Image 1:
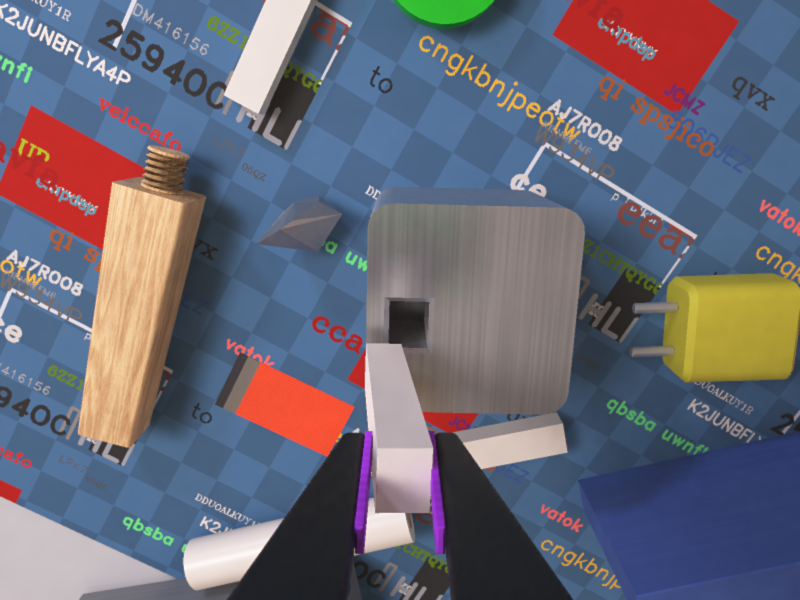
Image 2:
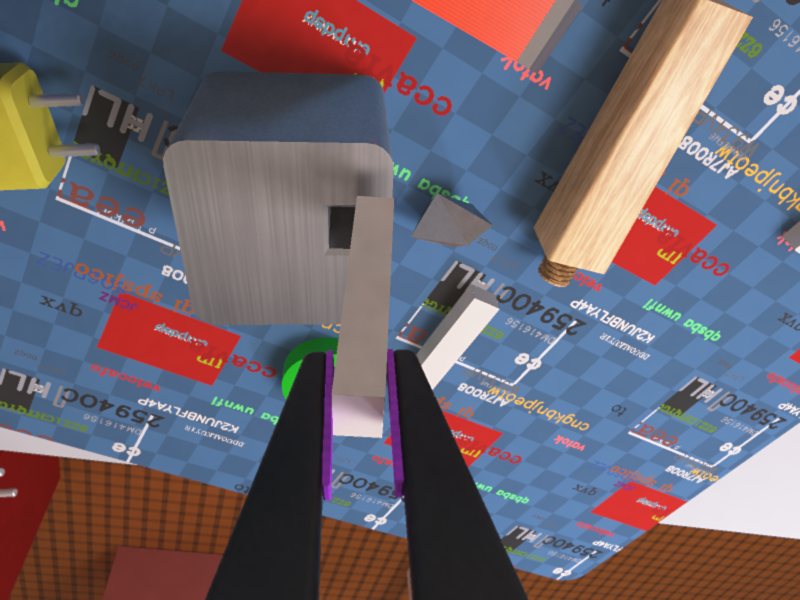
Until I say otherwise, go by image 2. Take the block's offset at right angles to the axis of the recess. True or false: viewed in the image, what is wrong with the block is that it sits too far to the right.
True
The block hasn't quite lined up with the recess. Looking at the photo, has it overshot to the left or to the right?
It has overshot to the right.
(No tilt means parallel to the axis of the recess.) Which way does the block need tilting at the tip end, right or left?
Left
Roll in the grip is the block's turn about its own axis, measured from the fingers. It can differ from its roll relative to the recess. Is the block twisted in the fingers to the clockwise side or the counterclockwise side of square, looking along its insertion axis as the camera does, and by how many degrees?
the clockwise side, 2.4 degrees
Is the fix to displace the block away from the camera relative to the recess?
Yes
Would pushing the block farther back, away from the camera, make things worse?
No
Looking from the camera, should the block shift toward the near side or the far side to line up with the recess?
Far side
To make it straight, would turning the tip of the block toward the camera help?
No
